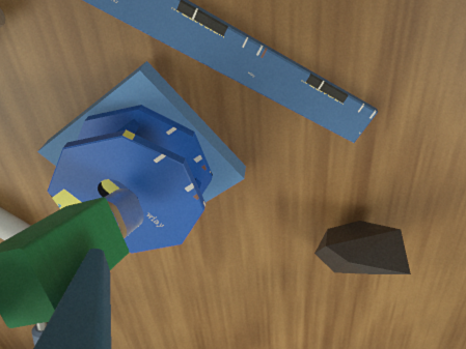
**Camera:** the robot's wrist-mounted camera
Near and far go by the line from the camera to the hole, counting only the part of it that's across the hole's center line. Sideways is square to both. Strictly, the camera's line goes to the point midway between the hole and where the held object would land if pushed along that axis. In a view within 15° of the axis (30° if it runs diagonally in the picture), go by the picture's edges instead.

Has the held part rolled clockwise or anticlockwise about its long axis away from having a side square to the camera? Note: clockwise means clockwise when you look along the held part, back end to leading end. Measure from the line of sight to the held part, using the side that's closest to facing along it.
clockwise
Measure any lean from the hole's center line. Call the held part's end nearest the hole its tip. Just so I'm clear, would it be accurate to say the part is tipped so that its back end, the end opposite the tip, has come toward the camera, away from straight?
Yes
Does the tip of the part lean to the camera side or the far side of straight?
It leans to the far side, by 10.6°.
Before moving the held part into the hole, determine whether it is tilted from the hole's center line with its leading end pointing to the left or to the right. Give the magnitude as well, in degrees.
16.7 degrees right
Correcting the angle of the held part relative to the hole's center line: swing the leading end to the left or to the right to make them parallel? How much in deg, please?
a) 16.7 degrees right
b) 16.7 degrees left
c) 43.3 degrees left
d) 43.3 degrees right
b
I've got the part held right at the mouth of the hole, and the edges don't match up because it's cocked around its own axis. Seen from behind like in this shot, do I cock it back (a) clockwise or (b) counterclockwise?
b
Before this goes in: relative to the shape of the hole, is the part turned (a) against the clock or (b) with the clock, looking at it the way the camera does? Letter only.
b
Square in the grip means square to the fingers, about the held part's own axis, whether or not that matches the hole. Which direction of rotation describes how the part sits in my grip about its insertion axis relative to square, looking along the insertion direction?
Counterclockwise
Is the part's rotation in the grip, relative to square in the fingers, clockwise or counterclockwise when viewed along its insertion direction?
Counterclockwise
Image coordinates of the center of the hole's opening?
(118,195)
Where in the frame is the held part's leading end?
(128,207)
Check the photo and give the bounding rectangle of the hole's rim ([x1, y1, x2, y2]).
[97, 179, 139, 211]
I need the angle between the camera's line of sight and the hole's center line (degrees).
42.6
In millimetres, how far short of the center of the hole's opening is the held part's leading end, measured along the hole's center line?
6 mm
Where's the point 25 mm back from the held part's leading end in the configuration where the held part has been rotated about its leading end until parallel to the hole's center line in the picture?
(104,259)
